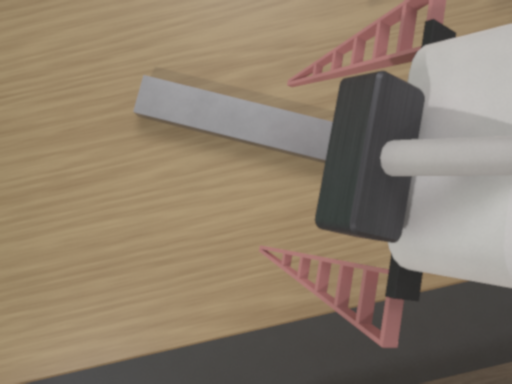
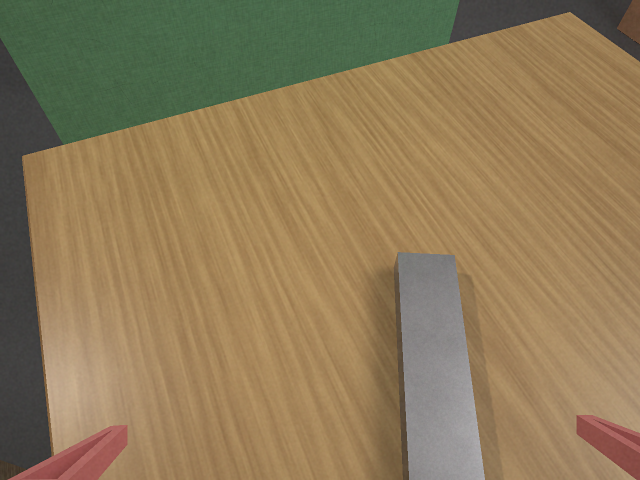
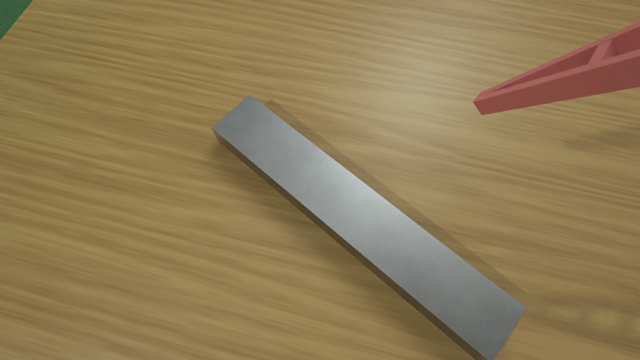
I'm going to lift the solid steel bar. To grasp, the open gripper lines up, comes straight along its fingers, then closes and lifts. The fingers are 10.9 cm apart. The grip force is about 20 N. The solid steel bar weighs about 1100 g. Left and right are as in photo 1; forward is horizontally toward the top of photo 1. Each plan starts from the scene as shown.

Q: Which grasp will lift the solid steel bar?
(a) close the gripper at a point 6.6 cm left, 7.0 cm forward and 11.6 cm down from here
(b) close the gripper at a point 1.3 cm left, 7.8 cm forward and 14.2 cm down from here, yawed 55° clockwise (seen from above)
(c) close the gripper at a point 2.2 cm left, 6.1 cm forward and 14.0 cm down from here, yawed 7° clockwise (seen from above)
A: (c)

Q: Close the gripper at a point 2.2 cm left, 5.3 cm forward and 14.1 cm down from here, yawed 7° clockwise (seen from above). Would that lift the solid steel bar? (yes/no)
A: yes

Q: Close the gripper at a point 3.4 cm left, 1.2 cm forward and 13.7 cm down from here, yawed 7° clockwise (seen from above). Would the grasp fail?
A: Yes.

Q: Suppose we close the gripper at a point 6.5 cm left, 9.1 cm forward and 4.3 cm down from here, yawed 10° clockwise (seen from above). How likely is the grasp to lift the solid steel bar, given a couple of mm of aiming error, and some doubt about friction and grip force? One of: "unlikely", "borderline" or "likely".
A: unlikely

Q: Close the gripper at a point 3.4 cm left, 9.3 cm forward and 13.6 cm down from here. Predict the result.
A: It swings in the fingers, since they grip too far from its center of mass.
